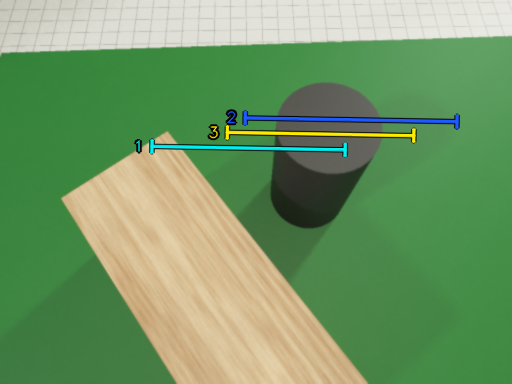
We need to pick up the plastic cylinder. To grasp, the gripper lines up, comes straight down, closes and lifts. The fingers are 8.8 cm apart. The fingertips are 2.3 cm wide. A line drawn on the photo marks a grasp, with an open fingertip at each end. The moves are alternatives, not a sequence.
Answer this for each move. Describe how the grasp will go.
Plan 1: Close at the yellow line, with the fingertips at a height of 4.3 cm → It's held firmly, and lifts cleanly.
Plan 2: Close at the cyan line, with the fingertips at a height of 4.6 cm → A finger hits the plastic cylinder on the way in.
